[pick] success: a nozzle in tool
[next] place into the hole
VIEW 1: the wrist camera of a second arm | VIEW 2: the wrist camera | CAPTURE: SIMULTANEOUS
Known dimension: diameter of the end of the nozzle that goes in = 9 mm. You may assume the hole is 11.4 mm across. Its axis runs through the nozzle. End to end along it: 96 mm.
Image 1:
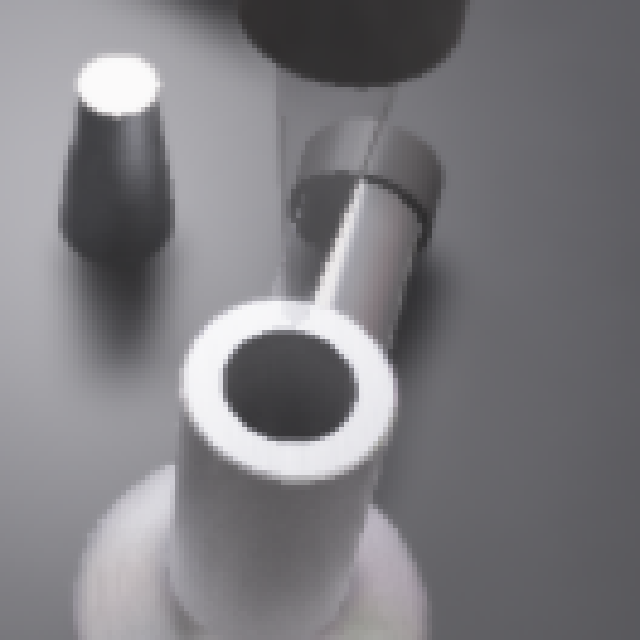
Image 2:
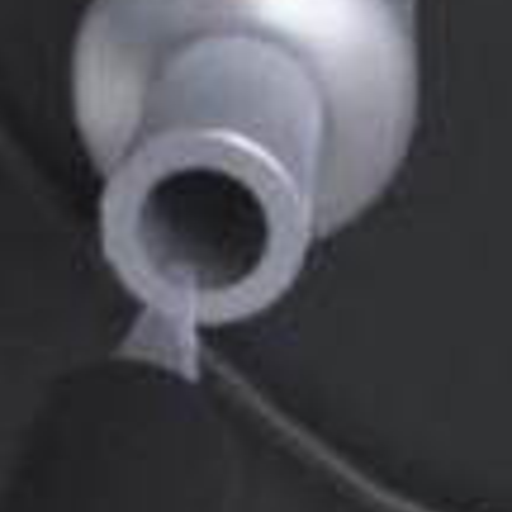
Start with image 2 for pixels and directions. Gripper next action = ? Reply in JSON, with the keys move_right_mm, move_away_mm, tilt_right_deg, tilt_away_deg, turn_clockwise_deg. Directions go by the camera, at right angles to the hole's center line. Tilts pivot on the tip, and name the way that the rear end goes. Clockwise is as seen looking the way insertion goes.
{"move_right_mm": 0.7, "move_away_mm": -0.1, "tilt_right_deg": 0, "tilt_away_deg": 0, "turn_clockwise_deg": 0}
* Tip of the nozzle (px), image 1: (296, 315)
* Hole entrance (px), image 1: (289, 384)
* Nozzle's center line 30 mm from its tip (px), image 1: (343, 36)
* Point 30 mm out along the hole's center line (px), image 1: (330, 144)
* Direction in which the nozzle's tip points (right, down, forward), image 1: [0.02, 0.63, 0.77]
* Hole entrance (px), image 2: (202, 230)
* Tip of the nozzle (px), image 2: (181, 274)
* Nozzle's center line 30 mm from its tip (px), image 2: (135, 438)
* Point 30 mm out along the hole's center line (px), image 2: (161, 374)
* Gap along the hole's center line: 10.6 mm
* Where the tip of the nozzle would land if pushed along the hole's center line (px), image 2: (194, 229)
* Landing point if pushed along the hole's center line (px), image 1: (283, 389)

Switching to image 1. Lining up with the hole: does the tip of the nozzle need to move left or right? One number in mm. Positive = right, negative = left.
0.4
